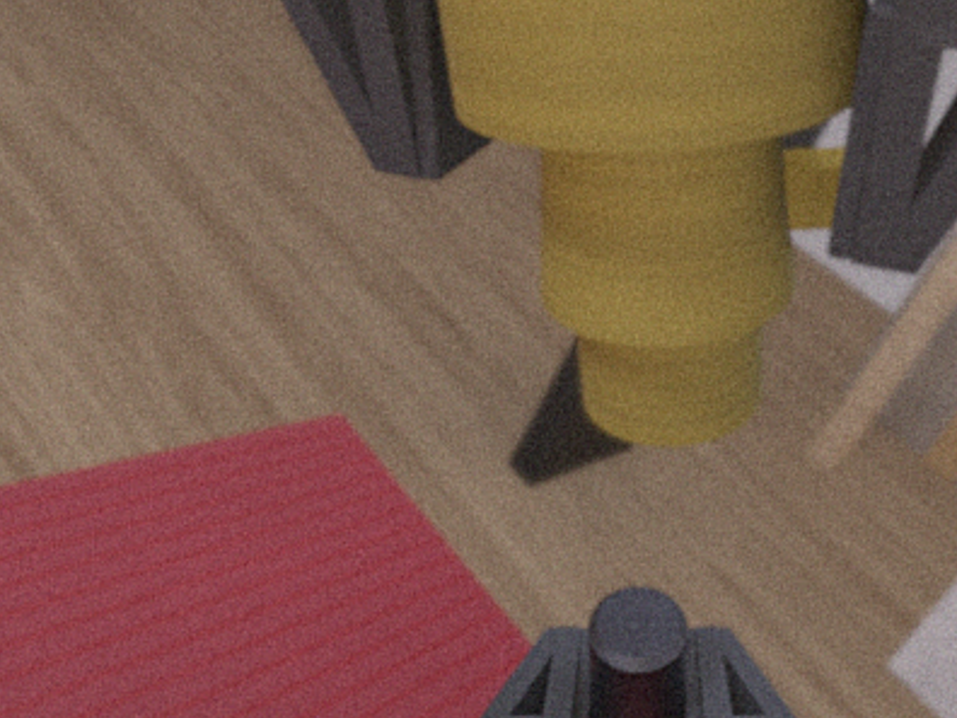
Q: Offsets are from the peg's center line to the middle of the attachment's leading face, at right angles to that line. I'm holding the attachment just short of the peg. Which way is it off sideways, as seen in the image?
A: Right.
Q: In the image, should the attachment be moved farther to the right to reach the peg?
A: No
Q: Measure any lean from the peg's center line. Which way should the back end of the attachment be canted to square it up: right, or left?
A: It should be canted right.
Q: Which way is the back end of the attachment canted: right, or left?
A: It's canted left.
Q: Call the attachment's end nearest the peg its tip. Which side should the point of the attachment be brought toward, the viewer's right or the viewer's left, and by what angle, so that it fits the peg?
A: The viewer's left, 3°
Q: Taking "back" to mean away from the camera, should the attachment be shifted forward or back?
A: back
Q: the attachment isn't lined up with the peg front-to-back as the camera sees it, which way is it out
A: forward, toward the camera
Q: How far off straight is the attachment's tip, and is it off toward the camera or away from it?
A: 3°, toward the camera
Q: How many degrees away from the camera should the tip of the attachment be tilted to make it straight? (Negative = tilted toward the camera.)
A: 3°
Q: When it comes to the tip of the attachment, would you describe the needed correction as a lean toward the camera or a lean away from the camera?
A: Away
